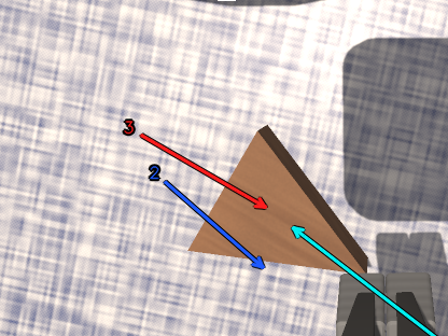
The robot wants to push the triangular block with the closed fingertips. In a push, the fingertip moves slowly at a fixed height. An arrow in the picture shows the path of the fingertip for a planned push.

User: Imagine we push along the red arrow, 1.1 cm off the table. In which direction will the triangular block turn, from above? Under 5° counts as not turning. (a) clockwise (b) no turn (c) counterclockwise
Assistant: b
